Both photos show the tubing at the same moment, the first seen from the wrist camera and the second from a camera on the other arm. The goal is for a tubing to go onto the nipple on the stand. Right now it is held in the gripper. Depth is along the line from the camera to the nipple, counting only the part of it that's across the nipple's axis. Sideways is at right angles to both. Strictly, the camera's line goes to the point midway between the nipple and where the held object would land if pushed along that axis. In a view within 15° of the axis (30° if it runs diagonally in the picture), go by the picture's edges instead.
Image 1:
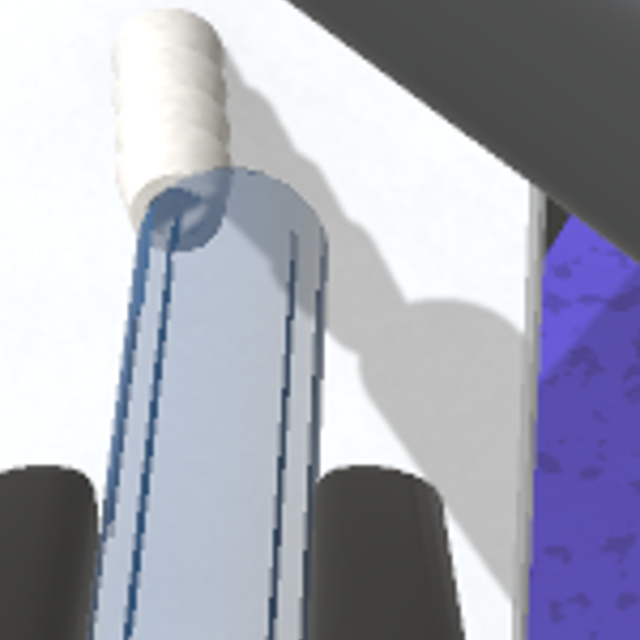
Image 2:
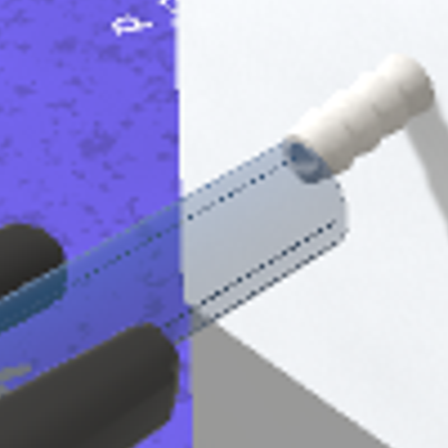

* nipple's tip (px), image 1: (176, 213)
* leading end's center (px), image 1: (233, 247)
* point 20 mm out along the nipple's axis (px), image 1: (189, 442)
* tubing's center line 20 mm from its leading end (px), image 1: (213, 474)
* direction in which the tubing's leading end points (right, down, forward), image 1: [0.01, -0.64, 0.77]
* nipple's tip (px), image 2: (302, 159)
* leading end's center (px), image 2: (310, 192)
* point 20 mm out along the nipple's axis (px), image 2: (148, 269)
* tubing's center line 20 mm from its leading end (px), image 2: (140, 293)
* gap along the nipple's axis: 2.1 mm
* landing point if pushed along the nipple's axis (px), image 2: (325, 181)
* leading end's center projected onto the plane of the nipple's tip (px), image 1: (231, 225)

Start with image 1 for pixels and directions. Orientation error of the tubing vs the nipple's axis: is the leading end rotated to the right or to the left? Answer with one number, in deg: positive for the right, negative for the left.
5

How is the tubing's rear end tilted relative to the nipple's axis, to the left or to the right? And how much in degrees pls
left, 5°

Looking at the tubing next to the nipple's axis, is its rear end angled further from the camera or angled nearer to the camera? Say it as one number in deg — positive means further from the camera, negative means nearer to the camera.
-1

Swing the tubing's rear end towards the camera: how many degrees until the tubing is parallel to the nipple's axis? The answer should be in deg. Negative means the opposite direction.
-1

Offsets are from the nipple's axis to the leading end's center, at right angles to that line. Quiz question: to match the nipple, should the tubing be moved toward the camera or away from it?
Toward it

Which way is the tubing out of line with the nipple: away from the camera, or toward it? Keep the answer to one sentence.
It is out of line away from the camera.

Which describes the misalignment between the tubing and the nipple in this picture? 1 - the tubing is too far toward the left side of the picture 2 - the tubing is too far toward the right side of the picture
2

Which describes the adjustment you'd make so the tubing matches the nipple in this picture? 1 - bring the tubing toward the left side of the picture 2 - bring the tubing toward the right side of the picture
1
